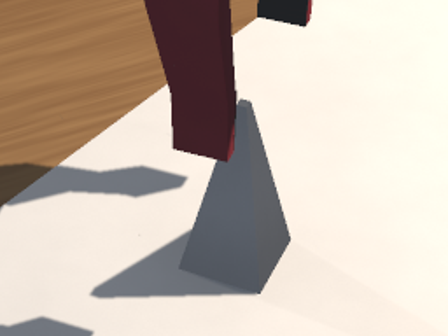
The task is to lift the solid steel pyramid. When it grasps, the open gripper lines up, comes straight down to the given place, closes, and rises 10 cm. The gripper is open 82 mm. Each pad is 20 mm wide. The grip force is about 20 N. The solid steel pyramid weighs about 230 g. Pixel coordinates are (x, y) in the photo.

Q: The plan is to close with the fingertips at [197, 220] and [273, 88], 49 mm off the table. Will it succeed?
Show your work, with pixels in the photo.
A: Way in: clear.
The fingers overlap it by 22 mm from their tips.
Width at the pads: 12 mm
Once gripped, the pads press on it about 10° from head-on.
Weight: about 230 g
Center of mass: [237, 214], 0 mm horizontally from the middle of where it's gripped
The pads can hold that.
Answer: Yes.
